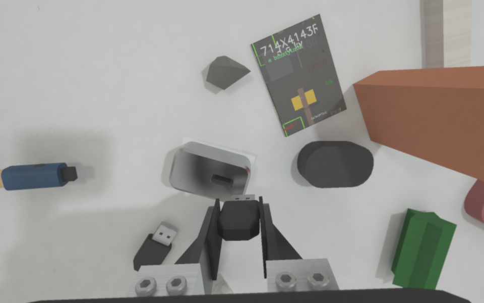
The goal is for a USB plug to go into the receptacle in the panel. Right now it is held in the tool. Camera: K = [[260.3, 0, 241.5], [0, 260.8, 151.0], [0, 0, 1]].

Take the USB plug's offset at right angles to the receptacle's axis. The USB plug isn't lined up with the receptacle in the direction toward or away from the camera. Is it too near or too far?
Too far
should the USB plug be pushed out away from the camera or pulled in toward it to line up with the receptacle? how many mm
pulled in toward the camera, 4.7 mm
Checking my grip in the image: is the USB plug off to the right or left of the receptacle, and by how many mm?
Right, 12.8 mm
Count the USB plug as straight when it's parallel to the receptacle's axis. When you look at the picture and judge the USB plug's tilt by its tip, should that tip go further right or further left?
The tip should go further left.
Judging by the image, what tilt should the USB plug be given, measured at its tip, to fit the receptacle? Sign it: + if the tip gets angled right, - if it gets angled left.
-3°
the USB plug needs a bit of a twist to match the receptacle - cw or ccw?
cw
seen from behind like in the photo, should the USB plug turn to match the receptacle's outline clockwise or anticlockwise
clockwise
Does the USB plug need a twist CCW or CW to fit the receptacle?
It needs a 20° twist CW.
